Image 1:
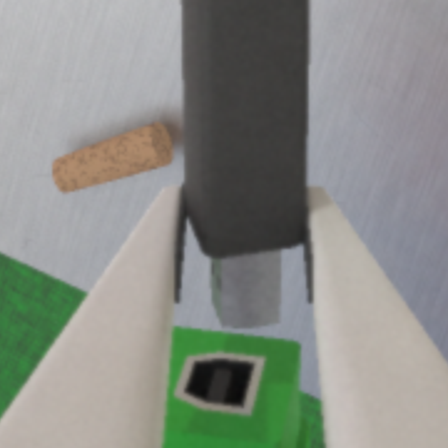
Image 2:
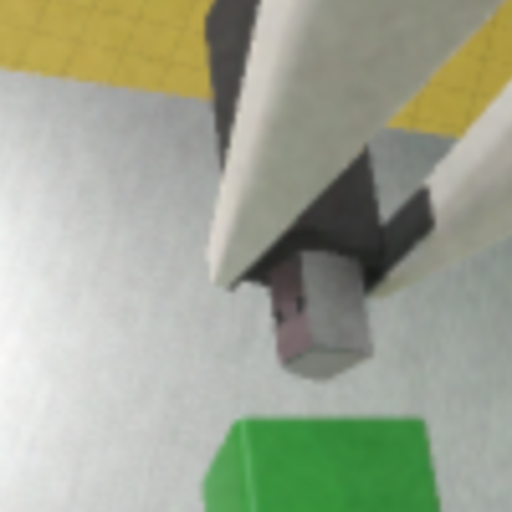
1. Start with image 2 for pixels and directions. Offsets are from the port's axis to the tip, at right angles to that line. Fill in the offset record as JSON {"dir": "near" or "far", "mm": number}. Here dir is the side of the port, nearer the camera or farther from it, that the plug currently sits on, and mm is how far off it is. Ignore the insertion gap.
{"dir": "far", "mm": 1.7}

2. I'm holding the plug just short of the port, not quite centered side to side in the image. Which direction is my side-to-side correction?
Leftward.

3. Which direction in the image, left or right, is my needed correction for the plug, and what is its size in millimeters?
Left, 2.7 mm

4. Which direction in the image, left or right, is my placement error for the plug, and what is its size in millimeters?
Right, 2.7 mm
